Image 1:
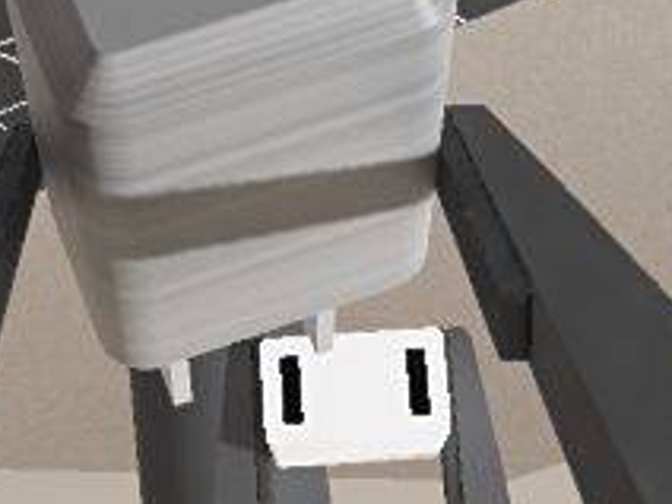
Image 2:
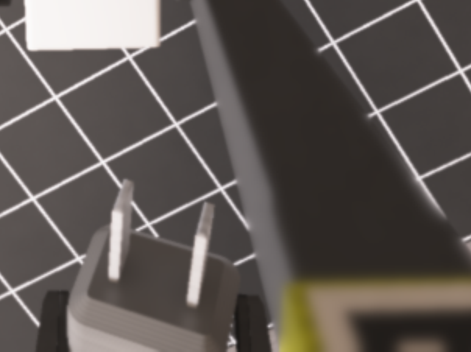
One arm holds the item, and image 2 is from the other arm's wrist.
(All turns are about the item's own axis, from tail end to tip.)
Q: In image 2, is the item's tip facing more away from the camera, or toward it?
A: Toward
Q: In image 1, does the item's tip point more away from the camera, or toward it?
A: Away
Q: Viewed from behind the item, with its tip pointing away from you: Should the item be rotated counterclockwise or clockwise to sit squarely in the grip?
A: Clockwise
